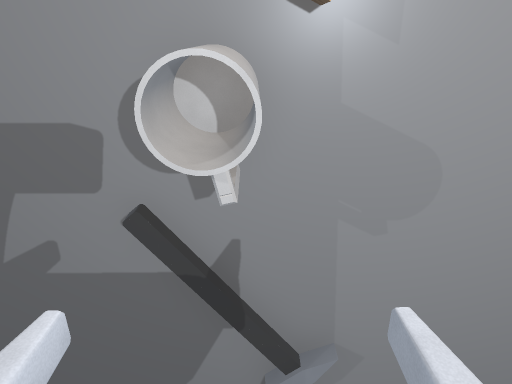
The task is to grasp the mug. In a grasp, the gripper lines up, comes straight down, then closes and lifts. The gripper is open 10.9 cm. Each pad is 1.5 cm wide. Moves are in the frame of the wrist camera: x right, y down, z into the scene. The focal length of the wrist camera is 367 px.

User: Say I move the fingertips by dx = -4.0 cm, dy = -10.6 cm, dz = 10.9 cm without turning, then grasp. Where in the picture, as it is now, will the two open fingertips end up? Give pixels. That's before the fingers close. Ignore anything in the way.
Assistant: (93, 96) and (264, 95)

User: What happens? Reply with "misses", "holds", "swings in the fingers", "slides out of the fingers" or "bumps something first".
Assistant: holds

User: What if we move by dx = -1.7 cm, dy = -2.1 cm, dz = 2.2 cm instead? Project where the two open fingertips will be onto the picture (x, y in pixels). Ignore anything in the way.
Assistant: (54, 252) and (326, 250)

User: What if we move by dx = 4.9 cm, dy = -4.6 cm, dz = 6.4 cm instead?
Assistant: (227, 190) and (439, 188)

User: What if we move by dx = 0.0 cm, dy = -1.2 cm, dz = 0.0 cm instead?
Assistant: (67, 290) and (389, 287)
